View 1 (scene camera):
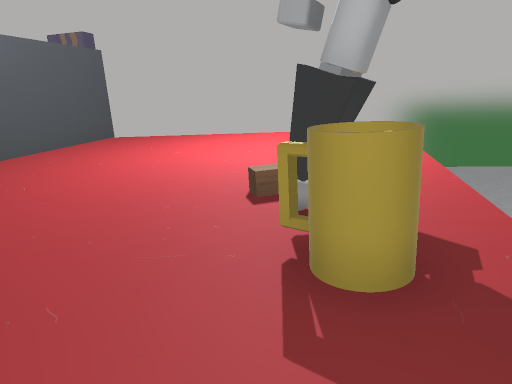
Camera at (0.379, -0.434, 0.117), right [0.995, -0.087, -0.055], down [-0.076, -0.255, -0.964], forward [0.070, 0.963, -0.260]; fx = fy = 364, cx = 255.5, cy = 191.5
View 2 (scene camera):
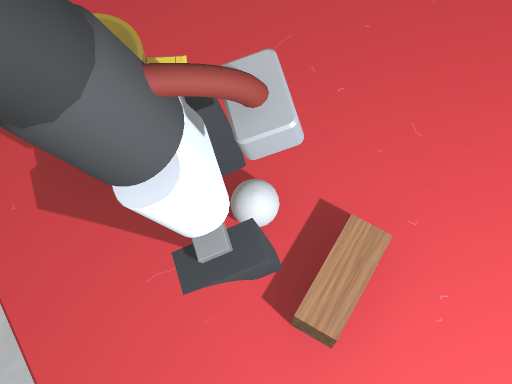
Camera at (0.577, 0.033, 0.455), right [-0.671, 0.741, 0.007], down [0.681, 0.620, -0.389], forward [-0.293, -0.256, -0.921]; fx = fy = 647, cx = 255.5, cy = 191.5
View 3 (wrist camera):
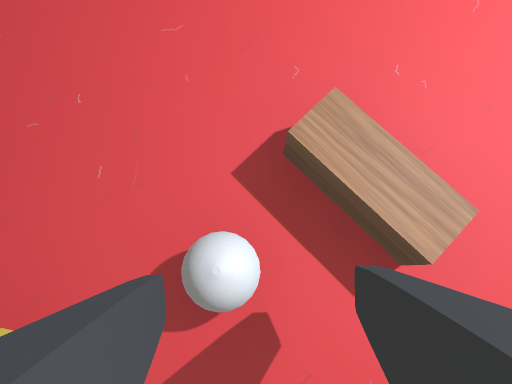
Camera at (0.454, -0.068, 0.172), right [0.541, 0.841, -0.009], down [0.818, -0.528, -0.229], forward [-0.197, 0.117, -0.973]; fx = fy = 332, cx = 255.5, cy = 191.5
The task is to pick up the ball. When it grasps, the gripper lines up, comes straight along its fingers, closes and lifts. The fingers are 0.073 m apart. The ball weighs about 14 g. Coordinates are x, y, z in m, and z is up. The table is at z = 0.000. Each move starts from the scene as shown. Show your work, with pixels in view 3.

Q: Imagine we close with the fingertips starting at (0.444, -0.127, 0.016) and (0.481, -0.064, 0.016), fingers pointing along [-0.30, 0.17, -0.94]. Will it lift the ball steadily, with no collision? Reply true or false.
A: Open fingertips: (134, 325) and (299, 317)
Their height above the table: 0.016 m
Way in: clear.
The fingers overlap it by 0.006 m from their tips.
They meet a corner or a slope.
That's too steep for friction to hold.
Answer: false

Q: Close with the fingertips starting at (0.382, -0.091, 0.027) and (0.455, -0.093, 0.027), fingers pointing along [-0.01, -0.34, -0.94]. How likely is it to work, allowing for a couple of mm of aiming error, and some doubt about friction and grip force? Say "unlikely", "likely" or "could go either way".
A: Open fingertips: (132, 162) and (209, 305)
Their height above the table: 0.027 m
Way in: a finger hits the ball at (227, 294).
Answer: unlikely

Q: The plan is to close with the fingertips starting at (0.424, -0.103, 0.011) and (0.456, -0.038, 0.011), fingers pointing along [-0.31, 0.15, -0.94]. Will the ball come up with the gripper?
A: Open fingertips: (163, 256) and (314, 239)
Their height above the table: 0.011 m
Way in: clear.
The fingers overlap it by 0.028 m from their tips.
Width at the pads: 0.034 m
Once gripped, the pads press on it head-on.
Weight: about 14 g
Center of mass: (221, 270)
The pads can hold that.
Answer: Yes

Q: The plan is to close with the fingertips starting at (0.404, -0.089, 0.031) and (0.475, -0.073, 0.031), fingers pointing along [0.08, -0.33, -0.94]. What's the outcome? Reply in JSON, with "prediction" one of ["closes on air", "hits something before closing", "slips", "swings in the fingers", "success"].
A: Open fingertips: (156, 197) and (278, 322)
Their height above the table: 0.031 m
Way in: clear.
The fingers overlap it by 0.004 m from their tips.
They meet a corner or a slope.
That's too steep for friction to hold.
Answer: {"prediction": "slips"}

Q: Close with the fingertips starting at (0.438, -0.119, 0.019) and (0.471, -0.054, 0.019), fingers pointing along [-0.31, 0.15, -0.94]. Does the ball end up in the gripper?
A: Open fingertips: (142, 303) and (306, 284)
Their height above the table: 0.019 m
Way in: clear.
The fingers overlap it by 0.013 m from their tips.
Width at the pads: 0.033 m
Once gripped, the pads press on it about 20° from head-on.
Weight: about 14 g
Center of mass: (221, 270)
The pads can hold that.
Answer: Yes.

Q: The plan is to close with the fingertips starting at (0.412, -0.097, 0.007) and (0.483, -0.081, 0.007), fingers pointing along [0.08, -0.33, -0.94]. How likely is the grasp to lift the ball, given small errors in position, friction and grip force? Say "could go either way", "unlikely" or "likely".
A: Open fingertips: (164, 229) and (270, 340)
Their height above the table: 0.007 m
Way in: clear.
The fingers overlap it by 0.030 m from their tips.
Width at the pads: 0.034 m
Once gripped, the pads press on it head-on.
Weight: about 14 g
Center of mass: (221, 270)
The pads can hold that.
Answer: likely

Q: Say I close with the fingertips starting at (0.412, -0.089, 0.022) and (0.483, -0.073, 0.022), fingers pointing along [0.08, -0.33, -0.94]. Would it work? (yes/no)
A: Open fingertips: (170, 215) and (286, 334)
Their height above the table: 0.022 m
Way in: clear.
The fingers overlap it by 0.013 m from their tips.
Width at the pads: 0.033 m
Once gripped, the pads press on it about 10° from head-on.
Weight: about 14 g
Center of mass: (221, 270)
The pads can hold that.
Answer: yes

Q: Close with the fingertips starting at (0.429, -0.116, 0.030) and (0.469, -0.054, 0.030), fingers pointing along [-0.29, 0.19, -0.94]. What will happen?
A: Open fingertips: (130, 281) and (306, 281)
Their height above the table: 0.030 m
Way in: clear.
The fingers overlap it by 0.005 m from their tips.
They meet a corner or a slope.
That's too steep for friction to hold.
Answer: It slips out of the fingers as they lift.
